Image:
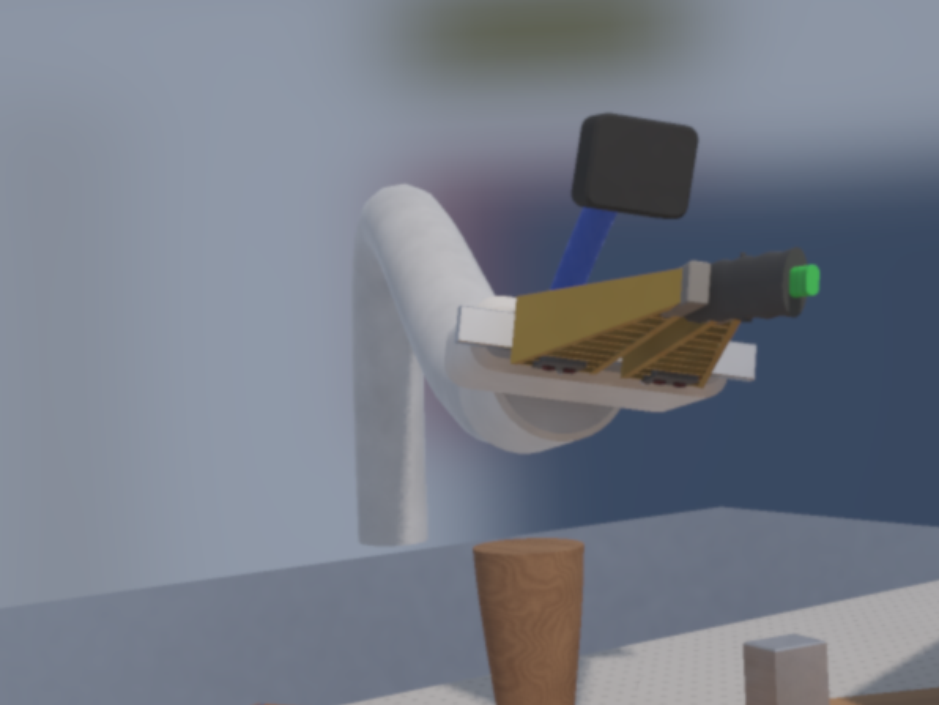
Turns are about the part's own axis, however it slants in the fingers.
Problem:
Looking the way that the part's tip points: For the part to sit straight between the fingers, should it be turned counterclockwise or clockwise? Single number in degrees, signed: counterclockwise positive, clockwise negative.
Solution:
4
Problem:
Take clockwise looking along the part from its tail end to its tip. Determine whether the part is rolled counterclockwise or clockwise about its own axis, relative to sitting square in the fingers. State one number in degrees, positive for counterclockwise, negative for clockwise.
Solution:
-4
